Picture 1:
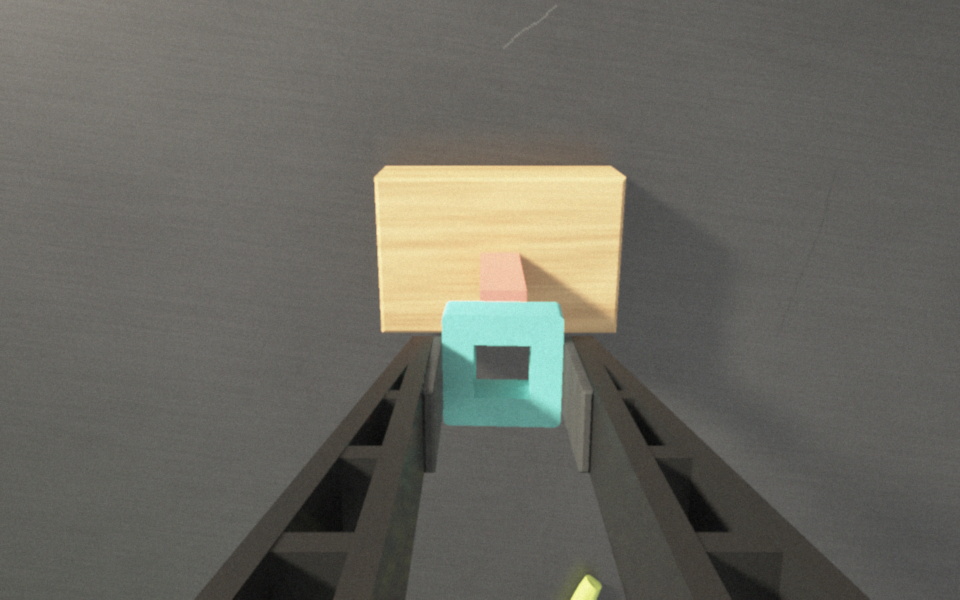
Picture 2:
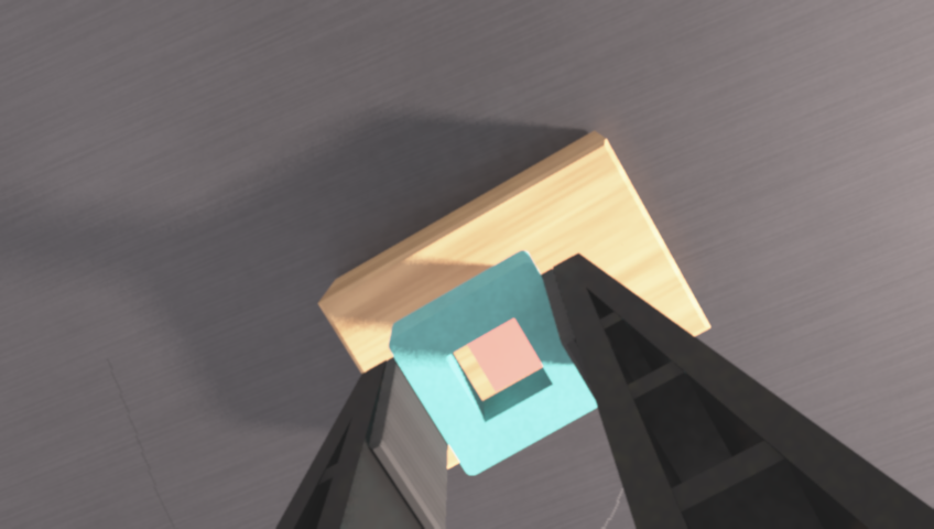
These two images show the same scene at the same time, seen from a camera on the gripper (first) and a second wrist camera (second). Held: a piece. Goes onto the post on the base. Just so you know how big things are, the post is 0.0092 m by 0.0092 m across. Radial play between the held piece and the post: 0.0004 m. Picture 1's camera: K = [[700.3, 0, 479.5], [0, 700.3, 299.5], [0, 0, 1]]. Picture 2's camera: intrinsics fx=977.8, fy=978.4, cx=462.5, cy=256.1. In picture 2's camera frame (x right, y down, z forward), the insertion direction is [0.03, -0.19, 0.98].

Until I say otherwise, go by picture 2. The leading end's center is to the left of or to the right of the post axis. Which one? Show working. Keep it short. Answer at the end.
Leading end at (496, 351), post at (507, 351)
Gap along the axis ≈ 12.3 mm
Pushed straight on, it lands at (496, 327)
Its miss has a component of 10.5 px to the left
Scale that way ≈ 6.86 px/mm
Offset = 10.5 / 6.86 = 1.5 mm
Answer: left
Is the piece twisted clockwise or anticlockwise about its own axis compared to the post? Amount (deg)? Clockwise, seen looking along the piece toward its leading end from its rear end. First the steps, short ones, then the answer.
Across its leading end, its midline runs from (429, 389) to (564, 313)
Matched to the post, that would run from (429, 389) to (564, 313)
So it's rolled about 0°
Answer: 0 deg
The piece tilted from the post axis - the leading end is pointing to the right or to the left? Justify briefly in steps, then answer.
Leading end at (496, 351)
10 mm back along its center line: (500, 375)
If it were straight, that would be at (496, 375)
The difference has a component of 4.1 px to the right
At about 8.12 px/mm, that's 4.1 / 8.12 = 0.5 mm
Its rear end leans asin(0.5 / 10) = 3° that way, so its leading end points to the left
Answer: left
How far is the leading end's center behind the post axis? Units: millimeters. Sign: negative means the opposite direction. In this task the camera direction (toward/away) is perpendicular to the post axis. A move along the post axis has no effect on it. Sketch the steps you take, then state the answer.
Picture 2: leading end at (496, 351), post at (507, 351)
Picture 1: leading end at (502, 354), post at (503, 312)
Let g be the gap along the axis, d the offset away from picture 2's camera, and s the offset to the right in picture 2
s ≈ -1.5 mm
In picture 2 it looks 0.0 mm out along the axis: 0.29 g + 0.96 d + 0.02 s = 0.0
In picture 1 it looks 7.7 mm out along the axis: 0.33 g - 0.78 d - 0.53 s = 7.7
Solving: g = 12.3 mm, d = -3.7 mm
Answer: -3.7
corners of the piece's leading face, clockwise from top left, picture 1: (446, 300), (561, 301), (557, 407), (447, 404)
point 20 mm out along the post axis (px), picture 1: (506, 350)
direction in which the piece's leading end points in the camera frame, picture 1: [0.04, -0.29, 0.96]
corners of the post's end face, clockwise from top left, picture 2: (464, 339), (518, 309), (550, 362), (495, 392)
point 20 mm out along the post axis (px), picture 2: (508, 397)
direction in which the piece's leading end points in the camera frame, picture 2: [-0.02, -0.19, 0.98]
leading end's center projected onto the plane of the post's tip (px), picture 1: (500, 330)
